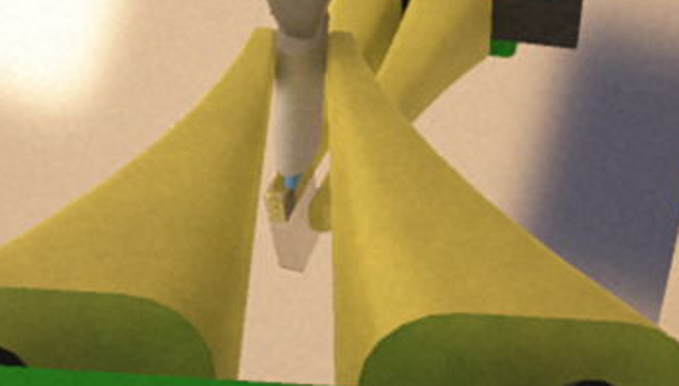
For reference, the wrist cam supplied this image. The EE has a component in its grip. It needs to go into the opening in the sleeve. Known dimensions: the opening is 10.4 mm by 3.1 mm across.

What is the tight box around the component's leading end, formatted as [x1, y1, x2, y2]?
[285, 157, 306, 190]
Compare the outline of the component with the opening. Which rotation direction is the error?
Counterclockwise
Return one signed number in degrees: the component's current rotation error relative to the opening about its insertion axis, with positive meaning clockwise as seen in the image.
-6
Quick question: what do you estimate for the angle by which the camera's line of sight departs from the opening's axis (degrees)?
45°
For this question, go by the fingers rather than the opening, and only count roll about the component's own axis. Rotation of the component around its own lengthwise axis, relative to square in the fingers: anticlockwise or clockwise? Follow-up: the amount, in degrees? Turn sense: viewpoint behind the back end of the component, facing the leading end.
Clockwise, 14°
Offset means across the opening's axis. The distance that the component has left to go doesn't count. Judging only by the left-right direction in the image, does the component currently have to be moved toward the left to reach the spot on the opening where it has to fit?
Yes
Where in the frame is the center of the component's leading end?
(296, 173)
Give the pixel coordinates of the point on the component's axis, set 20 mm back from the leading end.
(299, 99)
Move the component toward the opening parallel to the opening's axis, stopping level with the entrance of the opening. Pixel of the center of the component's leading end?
(296, 176)
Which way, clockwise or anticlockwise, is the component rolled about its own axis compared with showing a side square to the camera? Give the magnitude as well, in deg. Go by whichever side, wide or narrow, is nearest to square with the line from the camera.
Clockwise, 14°
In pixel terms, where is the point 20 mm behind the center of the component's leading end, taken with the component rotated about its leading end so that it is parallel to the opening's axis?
(282, 98)
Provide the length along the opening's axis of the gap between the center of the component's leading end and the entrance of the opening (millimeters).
0.9 mm
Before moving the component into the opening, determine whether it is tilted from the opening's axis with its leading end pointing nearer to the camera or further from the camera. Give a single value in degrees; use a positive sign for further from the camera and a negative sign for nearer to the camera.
2
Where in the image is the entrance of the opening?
(287, 173)
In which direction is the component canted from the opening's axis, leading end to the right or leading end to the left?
Left
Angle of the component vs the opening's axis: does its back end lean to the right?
Yes
